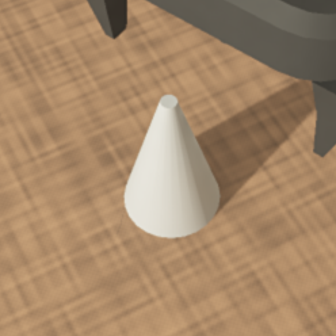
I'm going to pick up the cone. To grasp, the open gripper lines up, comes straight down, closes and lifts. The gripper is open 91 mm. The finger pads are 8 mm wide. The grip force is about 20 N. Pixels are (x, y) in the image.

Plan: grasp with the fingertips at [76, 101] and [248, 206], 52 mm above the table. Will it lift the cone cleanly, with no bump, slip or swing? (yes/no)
no
